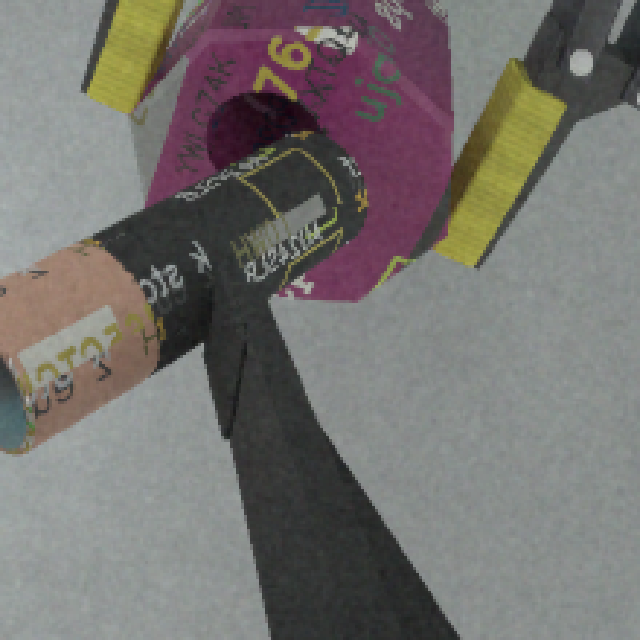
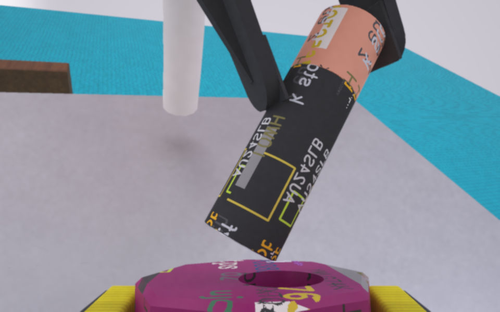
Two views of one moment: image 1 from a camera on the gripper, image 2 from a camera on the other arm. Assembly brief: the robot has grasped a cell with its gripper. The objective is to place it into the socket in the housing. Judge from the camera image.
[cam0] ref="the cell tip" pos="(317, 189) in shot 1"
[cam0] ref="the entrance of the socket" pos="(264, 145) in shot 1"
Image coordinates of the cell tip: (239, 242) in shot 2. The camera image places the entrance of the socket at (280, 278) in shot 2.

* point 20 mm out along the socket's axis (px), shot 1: (243, 211)
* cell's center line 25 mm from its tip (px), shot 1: (222, 246)
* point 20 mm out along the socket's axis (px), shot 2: (278, 201)
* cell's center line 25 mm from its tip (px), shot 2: (282, 159)
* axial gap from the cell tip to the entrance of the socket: 1.0 cm
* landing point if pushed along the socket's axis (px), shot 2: (239, 280)
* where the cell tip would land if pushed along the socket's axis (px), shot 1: (323, 159)
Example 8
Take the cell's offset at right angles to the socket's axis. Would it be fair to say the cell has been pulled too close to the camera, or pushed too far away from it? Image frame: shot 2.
pulled
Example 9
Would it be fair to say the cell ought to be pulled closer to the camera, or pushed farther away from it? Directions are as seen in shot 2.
pushed
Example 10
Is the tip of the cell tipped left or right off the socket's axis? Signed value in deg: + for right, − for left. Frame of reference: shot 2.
-28.9
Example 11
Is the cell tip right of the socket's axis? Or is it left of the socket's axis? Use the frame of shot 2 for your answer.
left
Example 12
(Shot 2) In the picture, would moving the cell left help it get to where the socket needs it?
No
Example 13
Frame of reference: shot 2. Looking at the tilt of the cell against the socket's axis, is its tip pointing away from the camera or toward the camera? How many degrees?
toward, 4.3°
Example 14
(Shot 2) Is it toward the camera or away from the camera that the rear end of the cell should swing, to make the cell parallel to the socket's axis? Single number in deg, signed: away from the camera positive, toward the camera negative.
-4.3
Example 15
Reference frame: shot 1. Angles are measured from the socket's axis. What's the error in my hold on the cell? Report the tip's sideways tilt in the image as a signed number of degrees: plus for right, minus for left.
29.2°
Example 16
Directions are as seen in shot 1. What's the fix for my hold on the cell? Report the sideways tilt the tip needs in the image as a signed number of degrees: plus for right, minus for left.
-29.2°
